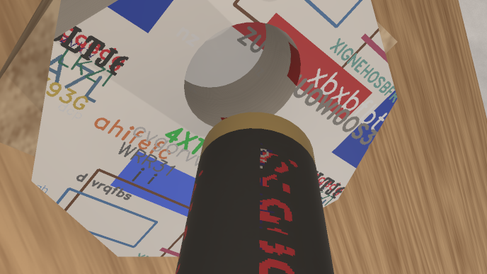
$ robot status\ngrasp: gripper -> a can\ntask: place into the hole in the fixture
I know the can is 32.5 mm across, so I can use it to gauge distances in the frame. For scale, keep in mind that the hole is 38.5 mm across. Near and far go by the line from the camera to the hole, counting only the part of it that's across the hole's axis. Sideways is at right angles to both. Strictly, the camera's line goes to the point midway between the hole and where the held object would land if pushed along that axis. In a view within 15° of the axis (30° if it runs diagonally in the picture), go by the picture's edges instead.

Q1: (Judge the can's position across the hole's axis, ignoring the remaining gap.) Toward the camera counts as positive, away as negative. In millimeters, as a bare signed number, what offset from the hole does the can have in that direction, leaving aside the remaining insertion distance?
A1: -13.8

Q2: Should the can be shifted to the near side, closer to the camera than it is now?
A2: Yes

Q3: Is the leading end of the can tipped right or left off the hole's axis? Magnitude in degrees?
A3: right, 19.2°

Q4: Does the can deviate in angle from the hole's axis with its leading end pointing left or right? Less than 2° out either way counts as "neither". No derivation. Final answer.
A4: right

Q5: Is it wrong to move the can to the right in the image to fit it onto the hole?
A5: No

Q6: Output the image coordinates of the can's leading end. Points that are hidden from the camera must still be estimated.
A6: [256, 153]

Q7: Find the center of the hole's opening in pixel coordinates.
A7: [243, 79]

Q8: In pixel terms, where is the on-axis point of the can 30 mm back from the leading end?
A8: [254, 237]

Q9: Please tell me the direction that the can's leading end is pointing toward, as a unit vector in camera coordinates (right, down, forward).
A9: [0.17, -0.48, 0.86]

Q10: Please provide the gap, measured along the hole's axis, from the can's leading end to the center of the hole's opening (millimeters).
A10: 16.1 mm

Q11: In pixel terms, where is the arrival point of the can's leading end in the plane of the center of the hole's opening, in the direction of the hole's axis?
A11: [238, 122]

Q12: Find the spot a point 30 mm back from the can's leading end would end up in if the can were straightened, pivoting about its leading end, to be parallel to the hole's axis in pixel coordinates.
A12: [304, 236]
